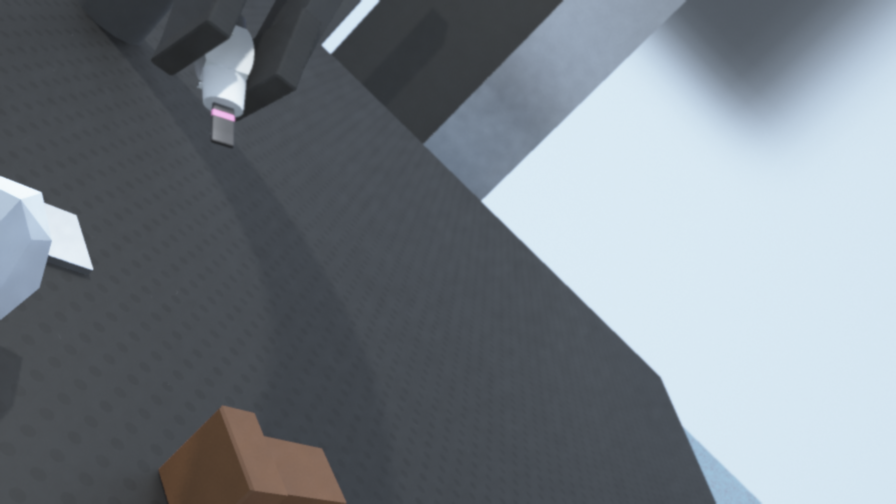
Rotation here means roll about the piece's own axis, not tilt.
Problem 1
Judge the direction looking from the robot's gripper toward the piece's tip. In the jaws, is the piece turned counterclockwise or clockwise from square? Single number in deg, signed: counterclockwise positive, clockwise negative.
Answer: -20
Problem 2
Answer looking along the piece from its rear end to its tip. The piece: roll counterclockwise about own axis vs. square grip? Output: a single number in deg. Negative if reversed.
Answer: -20
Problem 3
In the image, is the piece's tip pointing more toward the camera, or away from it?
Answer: toward
